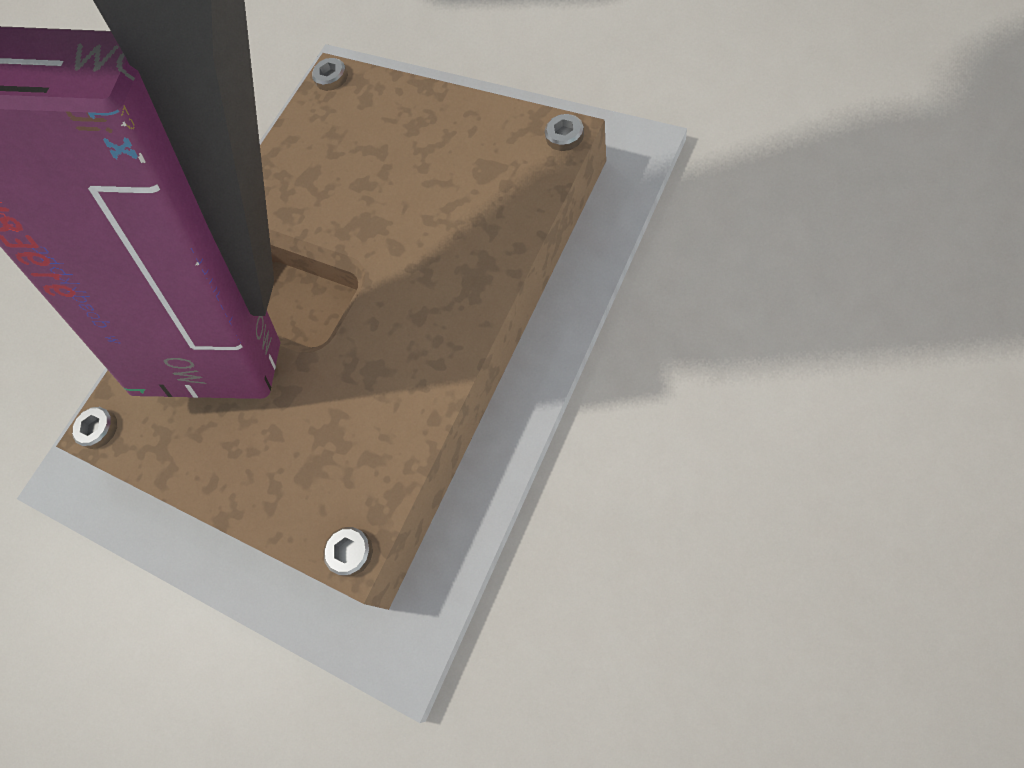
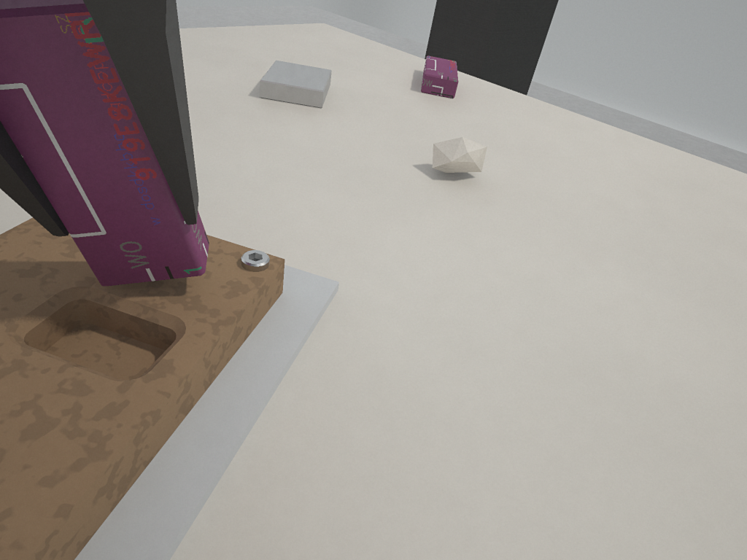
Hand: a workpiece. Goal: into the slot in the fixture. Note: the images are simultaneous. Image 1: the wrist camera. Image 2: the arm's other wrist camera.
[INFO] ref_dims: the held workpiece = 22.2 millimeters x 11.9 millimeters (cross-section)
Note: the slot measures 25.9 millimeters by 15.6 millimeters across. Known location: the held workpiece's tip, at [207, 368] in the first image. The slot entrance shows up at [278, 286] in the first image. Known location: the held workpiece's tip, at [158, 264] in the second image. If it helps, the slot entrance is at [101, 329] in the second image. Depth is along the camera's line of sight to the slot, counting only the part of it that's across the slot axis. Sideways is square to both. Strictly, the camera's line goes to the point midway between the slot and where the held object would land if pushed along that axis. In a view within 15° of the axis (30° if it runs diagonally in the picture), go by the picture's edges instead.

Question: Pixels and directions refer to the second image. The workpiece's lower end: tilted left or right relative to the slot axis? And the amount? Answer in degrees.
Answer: right, 14°
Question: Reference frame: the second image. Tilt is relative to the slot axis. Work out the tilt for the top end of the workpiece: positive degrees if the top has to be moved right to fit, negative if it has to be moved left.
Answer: +14°
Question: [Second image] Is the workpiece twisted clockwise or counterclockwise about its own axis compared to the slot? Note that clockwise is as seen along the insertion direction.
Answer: counterclockwise
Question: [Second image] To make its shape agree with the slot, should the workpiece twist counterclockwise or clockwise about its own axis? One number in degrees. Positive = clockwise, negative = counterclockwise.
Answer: 25
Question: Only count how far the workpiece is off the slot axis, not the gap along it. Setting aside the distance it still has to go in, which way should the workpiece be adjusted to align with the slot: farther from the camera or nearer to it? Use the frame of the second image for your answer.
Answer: Nearer
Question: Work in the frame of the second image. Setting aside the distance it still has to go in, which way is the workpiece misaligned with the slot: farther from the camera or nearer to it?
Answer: Farther
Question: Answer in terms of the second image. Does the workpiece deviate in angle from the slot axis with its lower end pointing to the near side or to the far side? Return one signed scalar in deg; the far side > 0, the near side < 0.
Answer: 4
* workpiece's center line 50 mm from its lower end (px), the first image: [41, 104]
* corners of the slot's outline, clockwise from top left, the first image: [243, 231], [360, 271], [316, 347], [198, 300]
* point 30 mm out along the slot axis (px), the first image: [175, 175]
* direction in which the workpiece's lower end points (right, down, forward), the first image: [-0.05, 0.51, 0.86]
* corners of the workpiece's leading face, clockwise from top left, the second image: [116, 254], [206, 244], [202, 275], [105, 286]
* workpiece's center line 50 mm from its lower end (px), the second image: [48, 31]
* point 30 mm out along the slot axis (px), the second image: [71, 195]
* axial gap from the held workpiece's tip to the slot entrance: 4.2 mm
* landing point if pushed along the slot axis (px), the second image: [159, 279]
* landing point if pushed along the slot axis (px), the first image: [221, 378]
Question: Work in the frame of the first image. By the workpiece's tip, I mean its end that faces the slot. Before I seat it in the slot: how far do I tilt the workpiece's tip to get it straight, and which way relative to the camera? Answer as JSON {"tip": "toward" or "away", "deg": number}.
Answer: {"tip": "toward", "deg": 3}
